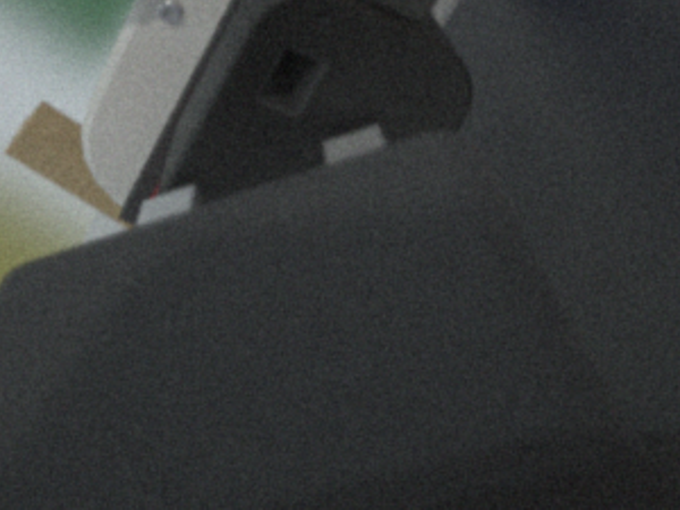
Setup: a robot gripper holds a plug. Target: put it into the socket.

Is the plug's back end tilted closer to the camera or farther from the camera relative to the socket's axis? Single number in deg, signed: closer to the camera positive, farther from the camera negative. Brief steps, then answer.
If it were straight, the plug would be seen about 33° from end-on
It's seen about 33° from end-on
Its back end leans 33 - 33 = 0°
Answer: 0

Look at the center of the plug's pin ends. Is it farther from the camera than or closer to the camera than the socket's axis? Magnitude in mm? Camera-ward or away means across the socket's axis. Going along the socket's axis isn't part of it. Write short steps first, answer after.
Tip at [264, 176], socket at [248, 158]
Gap along the axis ≈ 2.0 mm
Pushed straight in, it lands at [265, 166]
Its miss has a component of 7.0 px farther from the camera
Scale that way ≈ 7.56 px/mm
Offset = 7.0 / 7.56 = 0.9 mm
Answer: 0.9 mm farther

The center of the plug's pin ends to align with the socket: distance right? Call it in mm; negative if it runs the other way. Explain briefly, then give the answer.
Tip at [264, 176], socket at [248, 158]
Gap along the axis ≈ 2.0 mm
Pushed straight in, it lands at [265, 166]
Its miss has a component of 17.0 px right
Scale that way ≈ 8.55 px/mm
Offset = 17.0 / 8.55 = 2.0 mm
Answer: -2.0

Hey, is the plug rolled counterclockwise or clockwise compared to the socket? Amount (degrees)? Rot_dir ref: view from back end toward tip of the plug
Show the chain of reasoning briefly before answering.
Across its tip, its midline runs from [151, 213] to [382, 137]
Matched to the socket, that would run from [212, 269] to [322, 74]
So it's rolled about 43° clockwise
Answer: 43° clockwise

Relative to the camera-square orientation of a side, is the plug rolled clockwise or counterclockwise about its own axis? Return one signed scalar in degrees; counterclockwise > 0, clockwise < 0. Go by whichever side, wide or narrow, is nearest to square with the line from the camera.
22

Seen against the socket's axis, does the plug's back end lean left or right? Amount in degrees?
0°
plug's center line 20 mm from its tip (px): [261, 306]
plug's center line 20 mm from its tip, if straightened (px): [261, 306]
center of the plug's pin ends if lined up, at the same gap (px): [247, 168]
